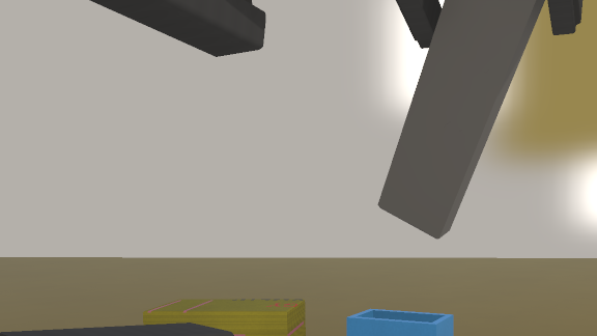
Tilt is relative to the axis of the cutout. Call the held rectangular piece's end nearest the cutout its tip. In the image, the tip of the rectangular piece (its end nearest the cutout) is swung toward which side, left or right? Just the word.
left
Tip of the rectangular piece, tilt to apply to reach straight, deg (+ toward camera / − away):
26°
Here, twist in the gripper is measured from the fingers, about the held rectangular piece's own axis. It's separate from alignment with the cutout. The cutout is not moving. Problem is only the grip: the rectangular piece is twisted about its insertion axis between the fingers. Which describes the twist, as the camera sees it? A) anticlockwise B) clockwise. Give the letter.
B
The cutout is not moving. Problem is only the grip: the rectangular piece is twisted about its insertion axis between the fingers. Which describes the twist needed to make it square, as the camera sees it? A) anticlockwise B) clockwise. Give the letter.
A
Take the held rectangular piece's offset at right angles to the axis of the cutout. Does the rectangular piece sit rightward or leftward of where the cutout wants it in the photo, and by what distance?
Rightward, 4 mm
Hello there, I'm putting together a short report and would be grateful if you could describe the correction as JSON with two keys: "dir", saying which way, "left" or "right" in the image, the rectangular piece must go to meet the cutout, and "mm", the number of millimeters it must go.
{"dir": "left", "mm": 4}
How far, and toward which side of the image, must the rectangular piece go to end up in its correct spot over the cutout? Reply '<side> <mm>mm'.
left 4mm
